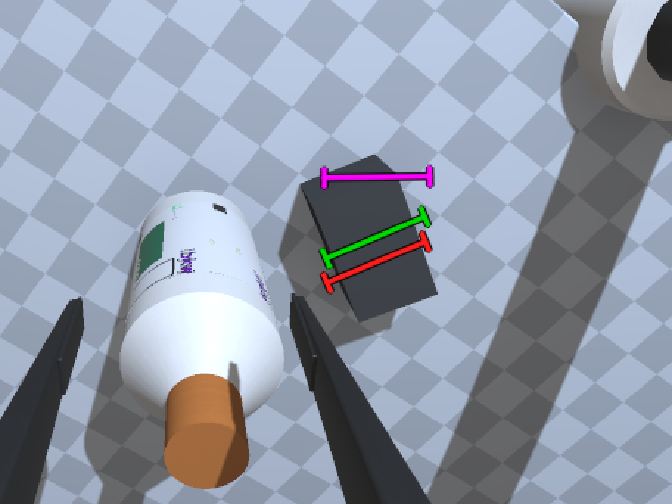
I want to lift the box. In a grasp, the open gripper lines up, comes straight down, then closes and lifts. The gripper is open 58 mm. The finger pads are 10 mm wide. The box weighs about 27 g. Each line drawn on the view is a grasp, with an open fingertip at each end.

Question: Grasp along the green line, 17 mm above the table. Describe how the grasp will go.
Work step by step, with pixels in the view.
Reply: Open fingertips: (325, 258) and (424, 216)
Way in: clear.
The fingers overlap it by 14 mm from their tips.
Width at the pads: 44 mm
Once gripped, the pads press on it head-on.
Weight: about 27 g
Center of mass: (366, 237), 2 mm horizontally from the middle of where it's gripped
The pads can hold that.
Answer: It's held firmly, and lifts cleanly.
